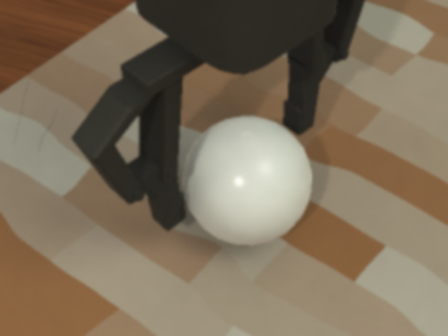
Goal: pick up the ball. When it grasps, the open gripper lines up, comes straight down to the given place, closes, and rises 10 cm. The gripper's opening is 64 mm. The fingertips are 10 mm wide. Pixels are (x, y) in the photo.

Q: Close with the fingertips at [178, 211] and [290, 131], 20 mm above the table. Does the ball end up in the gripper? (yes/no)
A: yes
